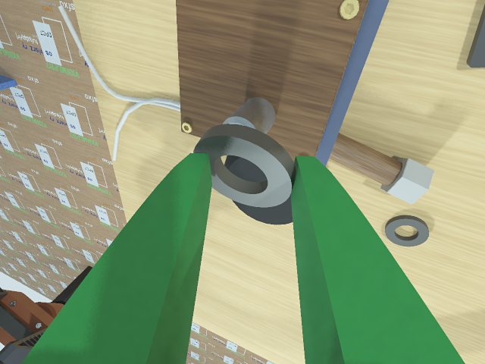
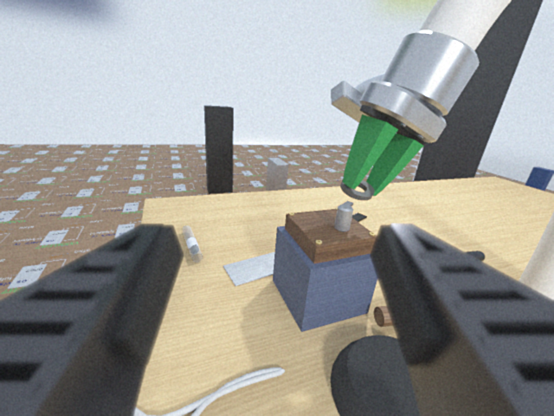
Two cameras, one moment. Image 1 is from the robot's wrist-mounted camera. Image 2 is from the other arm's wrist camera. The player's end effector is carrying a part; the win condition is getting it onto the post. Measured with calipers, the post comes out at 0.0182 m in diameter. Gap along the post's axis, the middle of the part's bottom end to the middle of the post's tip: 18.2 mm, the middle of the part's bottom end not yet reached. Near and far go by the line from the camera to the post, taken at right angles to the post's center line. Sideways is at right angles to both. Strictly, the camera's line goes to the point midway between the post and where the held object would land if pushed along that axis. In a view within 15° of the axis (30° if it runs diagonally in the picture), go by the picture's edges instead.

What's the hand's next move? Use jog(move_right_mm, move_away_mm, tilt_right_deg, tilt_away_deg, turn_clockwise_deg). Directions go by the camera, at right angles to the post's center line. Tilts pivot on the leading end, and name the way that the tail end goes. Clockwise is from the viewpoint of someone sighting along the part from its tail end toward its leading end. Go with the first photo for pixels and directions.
jog(-9.4, 6.5, -9, -14, 0)
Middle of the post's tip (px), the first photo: (237, 137)
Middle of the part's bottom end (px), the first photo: (246, 163)
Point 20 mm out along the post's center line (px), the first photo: (216, 160)
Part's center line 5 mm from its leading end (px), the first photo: (241, 173)
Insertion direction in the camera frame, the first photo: [0.38, -0.56, 0.74]
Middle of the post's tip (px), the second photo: (345, 206)
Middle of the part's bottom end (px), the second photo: (356, 190)
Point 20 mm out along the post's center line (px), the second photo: (349, 190)
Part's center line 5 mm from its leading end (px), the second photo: (357, 187)
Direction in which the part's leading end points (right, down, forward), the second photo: [-0.20, 0.77, 0.61]
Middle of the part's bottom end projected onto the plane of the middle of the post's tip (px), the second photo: (353, 205)
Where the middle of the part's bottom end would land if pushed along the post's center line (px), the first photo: (262, 142)
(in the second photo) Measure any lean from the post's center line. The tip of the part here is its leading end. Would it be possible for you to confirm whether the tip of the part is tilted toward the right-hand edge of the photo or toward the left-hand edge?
It is tilted toward the left-hand edge.
